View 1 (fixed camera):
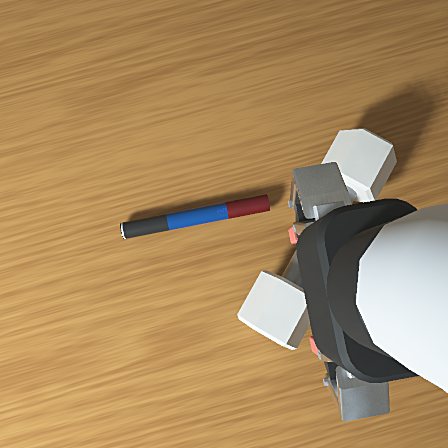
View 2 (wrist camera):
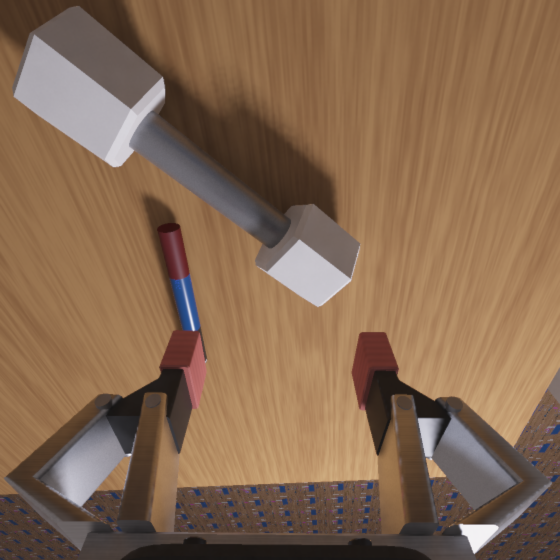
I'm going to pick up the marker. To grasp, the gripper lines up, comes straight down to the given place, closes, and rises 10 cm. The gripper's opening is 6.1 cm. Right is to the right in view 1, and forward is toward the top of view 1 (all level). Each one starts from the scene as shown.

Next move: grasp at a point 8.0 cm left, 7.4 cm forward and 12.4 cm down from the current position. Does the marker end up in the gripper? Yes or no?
Yes

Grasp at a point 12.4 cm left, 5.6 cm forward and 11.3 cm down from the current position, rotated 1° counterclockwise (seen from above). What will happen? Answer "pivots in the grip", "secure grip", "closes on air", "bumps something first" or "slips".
closes on air

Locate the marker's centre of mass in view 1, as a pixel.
(195, 216)

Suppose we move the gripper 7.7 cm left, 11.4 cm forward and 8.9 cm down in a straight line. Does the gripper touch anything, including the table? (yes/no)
no

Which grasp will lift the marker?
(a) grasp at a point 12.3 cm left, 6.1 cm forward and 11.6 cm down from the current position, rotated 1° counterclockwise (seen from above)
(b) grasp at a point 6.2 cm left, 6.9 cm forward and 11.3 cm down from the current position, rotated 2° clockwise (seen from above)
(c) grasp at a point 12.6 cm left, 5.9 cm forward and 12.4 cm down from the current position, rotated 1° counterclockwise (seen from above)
(c)

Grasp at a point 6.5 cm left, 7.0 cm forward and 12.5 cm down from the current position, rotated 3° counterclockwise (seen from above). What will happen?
It's held firmly, and lifts cleanly.
